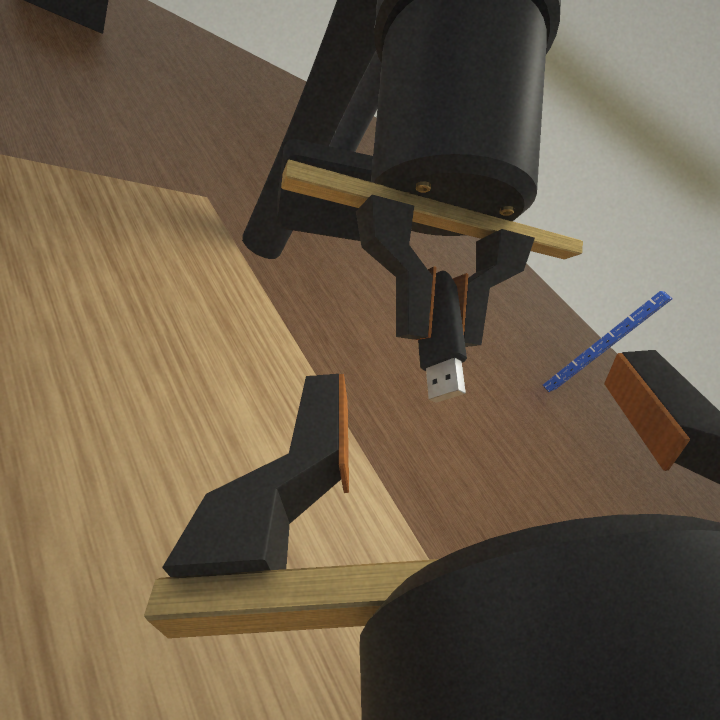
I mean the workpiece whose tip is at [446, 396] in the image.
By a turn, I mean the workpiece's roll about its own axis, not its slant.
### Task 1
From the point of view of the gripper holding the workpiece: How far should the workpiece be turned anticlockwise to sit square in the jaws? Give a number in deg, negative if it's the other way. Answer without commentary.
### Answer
-24.7
